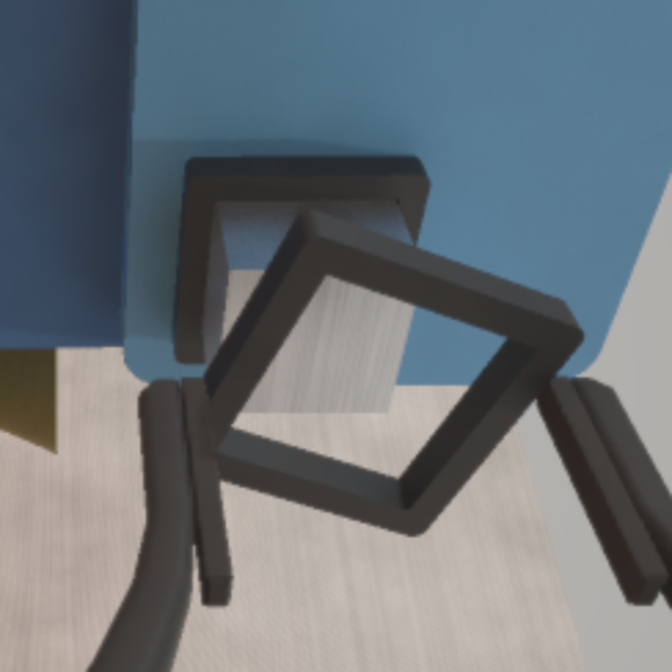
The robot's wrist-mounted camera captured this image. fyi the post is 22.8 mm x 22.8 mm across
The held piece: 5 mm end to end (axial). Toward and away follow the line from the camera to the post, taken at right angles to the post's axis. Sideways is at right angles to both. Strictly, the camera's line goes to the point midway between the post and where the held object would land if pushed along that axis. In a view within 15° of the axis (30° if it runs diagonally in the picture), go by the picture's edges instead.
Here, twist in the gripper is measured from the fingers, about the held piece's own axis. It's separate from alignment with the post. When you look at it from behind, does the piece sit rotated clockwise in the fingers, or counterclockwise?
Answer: clockwise

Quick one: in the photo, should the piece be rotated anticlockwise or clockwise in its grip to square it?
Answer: It should be rotated anticlockwise in its grip.

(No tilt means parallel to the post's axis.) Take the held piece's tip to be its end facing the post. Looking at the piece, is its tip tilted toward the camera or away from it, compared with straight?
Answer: away

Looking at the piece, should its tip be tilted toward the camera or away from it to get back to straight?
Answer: toward

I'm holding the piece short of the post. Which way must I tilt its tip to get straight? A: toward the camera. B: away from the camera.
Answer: A

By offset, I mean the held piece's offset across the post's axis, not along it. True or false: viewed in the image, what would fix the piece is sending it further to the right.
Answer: False

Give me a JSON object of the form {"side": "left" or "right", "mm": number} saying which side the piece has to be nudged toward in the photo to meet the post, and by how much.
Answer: {"side": "left", "mm": 4.3}

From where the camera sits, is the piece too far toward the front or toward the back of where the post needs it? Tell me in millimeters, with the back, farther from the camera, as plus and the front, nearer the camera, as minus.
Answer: -11.3 mm

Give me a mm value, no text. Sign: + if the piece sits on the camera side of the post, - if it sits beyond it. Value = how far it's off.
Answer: 11.3

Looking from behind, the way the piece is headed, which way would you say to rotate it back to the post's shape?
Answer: Counterclockwise.
